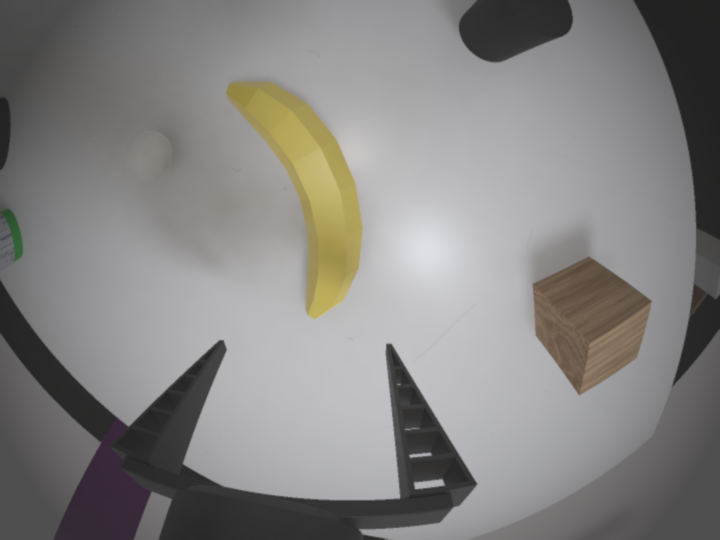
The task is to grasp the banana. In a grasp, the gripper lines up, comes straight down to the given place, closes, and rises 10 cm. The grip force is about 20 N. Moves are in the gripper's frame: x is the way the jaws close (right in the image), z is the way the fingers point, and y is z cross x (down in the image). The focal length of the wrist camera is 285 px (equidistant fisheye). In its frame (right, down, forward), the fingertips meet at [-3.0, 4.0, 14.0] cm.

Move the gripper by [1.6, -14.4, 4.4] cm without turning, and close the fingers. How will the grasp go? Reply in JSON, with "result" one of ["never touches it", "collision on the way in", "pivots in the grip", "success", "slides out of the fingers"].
{"result": "never touches it"}
